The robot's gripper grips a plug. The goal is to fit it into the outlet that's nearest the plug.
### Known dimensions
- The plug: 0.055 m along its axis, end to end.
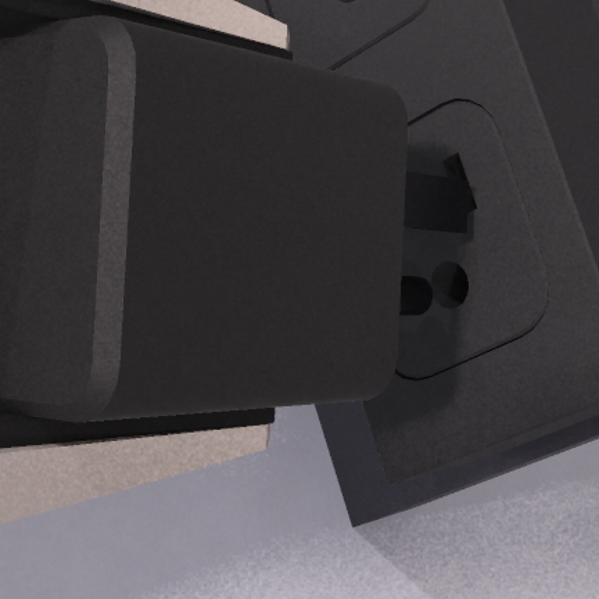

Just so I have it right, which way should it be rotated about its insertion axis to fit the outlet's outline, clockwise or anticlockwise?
Anticlockwise

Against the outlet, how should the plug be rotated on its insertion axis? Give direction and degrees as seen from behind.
Anticlockwise 22°

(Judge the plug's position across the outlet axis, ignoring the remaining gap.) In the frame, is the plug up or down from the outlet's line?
It's down from the line in the frame.

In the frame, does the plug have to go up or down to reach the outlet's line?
It has to go up in the frame.

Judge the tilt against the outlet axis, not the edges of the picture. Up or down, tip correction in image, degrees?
Up 5°

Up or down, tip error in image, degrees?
Down 5°
